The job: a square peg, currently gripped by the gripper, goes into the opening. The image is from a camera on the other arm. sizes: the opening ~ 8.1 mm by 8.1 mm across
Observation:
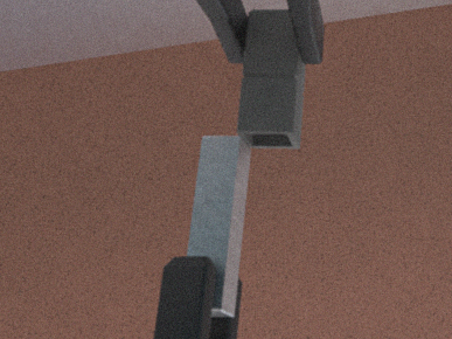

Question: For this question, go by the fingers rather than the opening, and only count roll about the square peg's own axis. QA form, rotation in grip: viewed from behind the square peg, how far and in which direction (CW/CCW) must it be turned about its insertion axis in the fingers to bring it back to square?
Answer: 6° CCW
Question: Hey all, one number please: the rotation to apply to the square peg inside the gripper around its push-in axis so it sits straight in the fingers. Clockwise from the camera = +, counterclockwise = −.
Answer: -6°
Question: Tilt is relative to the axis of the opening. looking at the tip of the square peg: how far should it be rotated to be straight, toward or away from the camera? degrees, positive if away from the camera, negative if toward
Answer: -3°
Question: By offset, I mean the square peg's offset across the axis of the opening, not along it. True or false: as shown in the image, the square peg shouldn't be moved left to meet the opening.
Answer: True
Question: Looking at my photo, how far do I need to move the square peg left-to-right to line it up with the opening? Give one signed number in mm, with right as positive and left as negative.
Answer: +7.9 mm
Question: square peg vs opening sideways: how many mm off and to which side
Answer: 7.9 mm, left
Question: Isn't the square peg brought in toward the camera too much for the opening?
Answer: No
